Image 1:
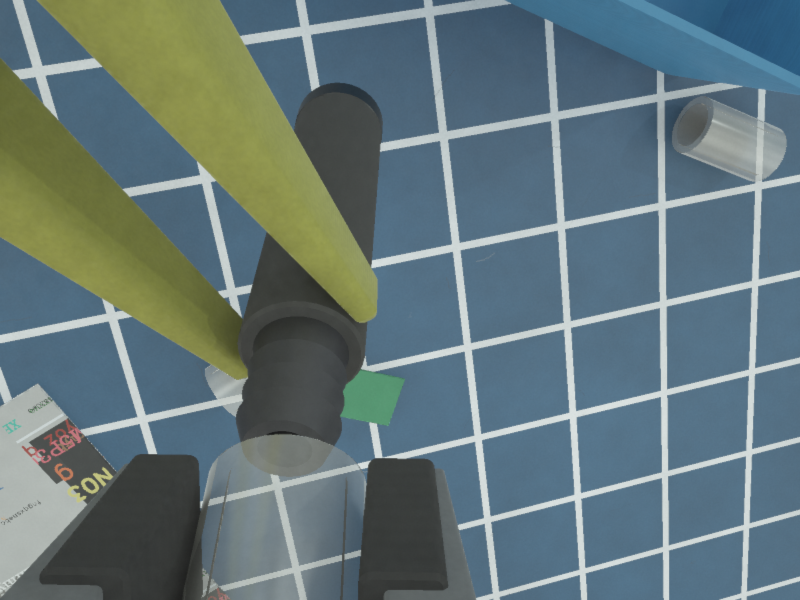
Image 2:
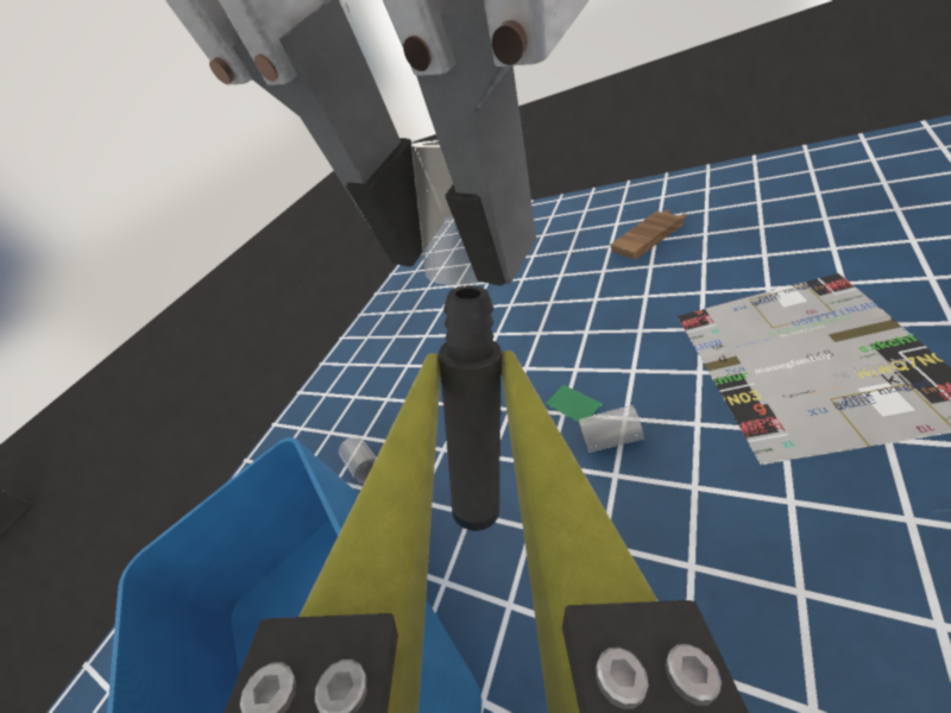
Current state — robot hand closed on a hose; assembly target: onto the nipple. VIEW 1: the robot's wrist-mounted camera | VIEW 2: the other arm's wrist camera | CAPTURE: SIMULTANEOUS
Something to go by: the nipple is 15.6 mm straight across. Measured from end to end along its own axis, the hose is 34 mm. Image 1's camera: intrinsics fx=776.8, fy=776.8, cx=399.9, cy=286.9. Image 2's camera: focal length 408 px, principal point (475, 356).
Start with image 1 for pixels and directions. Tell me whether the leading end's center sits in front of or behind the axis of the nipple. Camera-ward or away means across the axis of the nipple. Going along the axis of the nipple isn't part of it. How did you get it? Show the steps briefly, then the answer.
Image 1: leading end at (288, 484), nipple at (284, 449)
Image 2: leading end at (461, 272), nipple at (468, 293)
Let g be the gap along the axis, d the offset away from image 1's camera, and s the offset to the right in image 1
s ≈ 1.2 mm
In image 1 it looks 4.5 mm out along the axis: 0.77 g + 0.64 d = 4.5
In image 2 it looks -1.6 mm across the axis (right is positive): 0.68 d - 0.73 s = -1.6
Solving: g = 6.7 mm, d = -1.1 mm
=> In front
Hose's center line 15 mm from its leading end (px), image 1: (275, 588)
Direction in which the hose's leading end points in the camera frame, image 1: [-0.02, -0.63, 0.78]
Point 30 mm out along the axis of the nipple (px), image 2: (464, 187)
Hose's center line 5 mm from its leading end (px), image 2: (460, 255)
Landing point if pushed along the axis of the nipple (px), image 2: (462, 293)
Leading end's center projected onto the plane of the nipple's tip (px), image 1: (294, 445)
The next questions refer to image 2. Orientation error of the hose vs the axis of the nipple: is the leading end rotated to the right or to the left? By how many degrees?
Right, 1°
